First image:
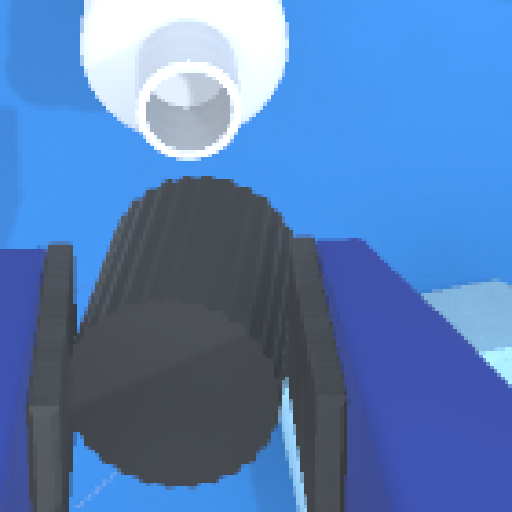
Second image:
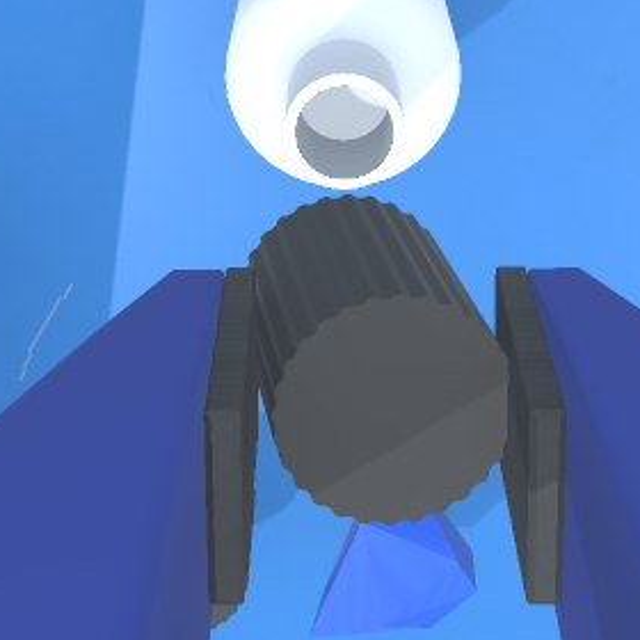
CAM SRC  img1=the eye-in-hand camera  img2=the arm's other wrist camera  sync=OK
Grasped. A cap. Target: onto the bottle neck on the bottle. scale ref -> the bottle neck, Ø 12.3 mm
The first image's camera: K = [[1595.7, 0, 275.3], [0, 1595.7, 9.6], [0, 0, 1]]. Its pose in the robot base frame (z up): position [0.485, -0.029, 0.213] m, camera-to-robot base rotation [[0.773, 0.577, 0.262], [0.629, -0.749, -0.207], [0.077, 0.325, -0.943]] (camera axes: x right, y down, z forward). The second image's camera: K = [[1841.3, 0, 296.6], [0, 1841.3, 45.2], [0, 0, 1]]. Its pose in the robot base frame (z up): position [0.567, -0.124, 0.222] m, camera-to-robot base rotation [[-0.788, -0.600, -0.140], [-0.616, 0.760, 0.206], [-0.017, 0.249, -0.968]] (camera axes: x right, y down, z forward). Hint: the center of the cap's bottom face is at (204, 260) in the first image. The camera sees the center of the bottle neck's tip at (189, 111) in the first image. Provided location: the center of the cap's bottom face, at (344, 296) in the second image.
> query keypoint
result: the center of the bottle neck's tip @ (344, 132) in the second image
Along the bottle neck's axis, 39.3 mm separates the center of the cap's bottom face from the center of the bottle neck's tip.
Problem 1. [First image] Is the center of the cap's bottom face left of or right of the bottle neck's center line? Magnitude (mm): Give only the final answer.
Right, 0.4 mm

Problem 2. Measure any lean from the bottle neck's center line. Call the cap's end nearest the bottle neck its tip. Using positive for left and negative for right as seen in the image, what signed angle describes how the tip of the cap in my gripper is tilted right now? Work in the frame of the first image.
-9°

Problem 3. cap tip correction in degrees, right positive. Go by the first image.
-9

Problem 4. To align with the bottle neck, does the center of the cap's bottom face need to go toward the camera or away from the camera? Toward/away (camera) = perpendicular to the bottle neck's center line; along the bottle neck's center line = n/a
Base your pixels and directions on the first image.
Away

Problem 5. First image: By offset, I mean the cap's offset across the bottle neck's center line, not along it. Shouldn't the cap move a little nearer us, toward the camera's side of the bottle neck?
No
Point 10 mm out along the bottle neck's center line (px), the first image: (192, 147)
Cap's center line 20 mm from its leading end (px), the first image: (174, 381)
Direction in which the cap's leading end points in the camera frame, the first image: [0.08, -0.34, 0.94]
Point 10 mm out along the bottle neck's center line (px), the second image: (345, 163)
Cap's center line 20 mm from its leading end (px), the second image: (390, 399)
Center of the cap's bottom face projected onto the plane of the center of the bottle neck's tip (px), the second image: (341, 148)
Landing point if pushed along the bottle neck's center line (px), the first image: (192, 98)

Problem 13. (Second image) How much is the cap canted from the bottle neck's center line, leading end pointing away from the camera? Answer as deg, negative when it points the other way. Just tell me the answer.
1

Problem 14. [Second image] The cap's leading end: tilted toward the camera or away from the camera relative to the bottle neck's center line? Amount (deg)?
Away, 1°
